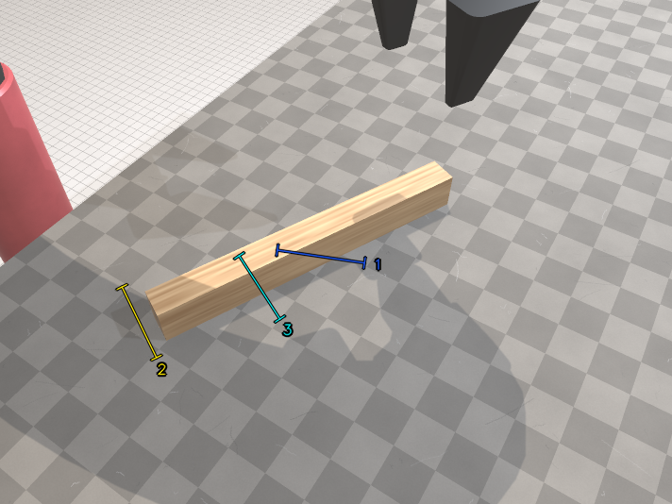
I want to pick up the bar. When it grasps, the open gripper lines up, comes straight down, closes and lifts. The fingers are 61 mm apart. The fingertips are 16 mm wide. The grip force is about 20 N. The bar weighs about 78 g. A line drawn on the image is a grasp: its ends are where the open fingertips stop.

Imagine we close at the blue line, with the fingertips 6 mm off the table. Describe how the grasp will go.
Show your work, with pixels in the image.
Open fingertips: [277, 250] and [364, 262]
Way in: a finger hits the bar at [268, 236].
Answer: A finger hits the bar on the way in.
